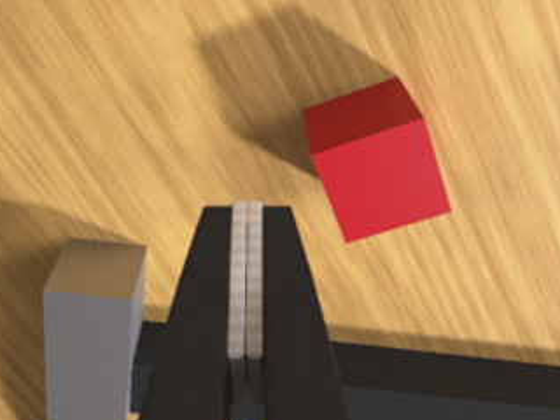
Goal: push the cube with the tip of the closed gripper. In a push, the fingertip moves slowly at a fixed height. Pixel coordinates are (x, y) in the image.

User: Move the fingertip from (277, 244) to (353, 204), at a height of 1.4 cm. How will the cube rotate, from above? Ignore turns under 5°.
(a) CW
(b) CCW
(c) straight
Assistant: b
